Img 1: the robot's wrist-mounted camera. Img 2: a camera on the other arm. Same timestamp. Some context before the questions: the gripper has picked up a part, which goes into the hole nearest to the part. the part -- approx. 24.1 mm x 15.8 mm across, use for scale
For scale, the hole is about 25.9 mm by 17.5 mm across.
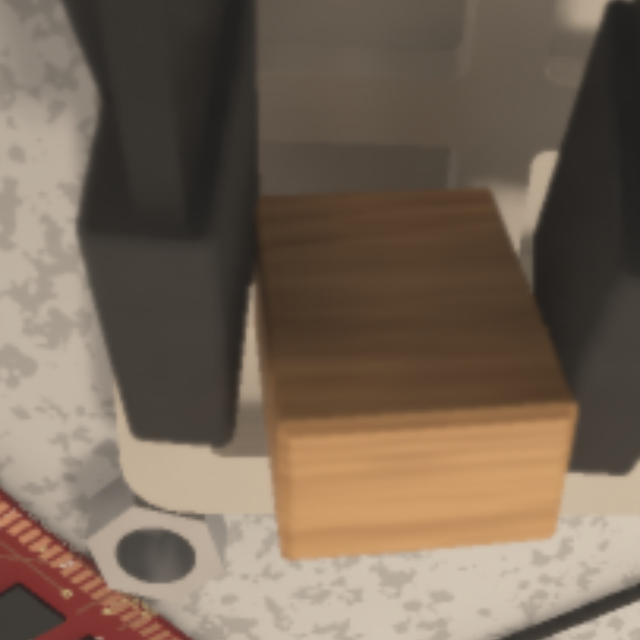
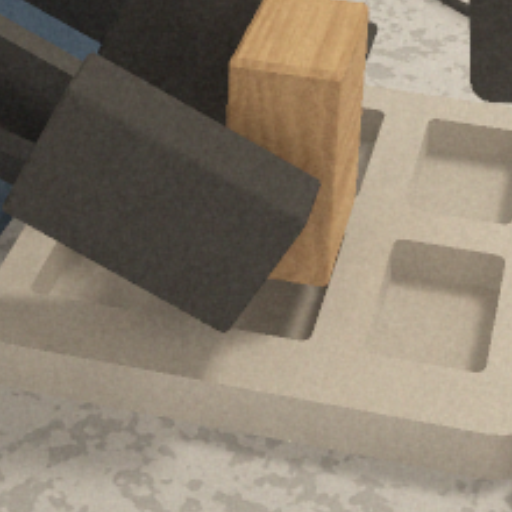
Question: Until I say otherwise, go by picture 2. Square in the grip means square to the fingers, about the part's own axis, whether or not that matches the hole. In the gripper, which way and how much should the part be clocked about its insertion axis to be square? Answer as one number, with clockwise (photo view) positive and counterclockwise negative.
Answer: 2°

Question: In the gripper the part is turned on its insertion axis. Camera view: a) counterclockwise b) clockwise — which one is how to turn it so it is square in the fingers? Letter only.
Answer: b

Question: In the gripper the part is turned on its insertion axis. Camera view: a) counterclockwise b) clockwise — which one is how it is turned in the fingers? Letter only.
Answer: a

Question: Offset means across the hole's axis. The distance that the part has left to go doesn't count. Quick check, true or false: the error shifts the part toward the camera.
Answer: False

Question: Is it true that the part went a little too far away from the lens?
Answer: Yes

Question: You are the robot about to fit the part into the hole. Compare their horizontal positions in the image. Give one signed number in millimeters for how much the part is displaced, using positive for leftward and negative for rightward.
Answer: -2.6 mm

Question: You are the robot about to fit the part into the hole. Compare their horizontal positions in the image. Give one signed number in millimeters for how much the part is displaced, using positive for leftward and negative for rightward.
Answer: -2.6 mm

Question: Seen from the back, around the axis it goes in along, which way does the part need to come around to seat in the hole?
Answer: Clockwise

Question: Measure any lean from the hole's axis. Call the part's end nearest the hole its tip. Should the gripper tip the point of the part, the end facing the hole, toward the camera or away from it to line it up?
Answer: Away from it

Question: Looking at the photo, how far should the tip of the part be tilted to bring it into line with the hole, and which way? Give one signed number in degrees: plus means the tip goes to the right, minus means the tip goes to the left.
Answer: 2°

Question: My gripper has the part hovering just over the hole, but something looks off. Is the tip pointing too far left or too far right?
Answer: Too far left.

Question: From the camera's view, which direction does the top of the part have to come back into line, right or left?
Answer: Left
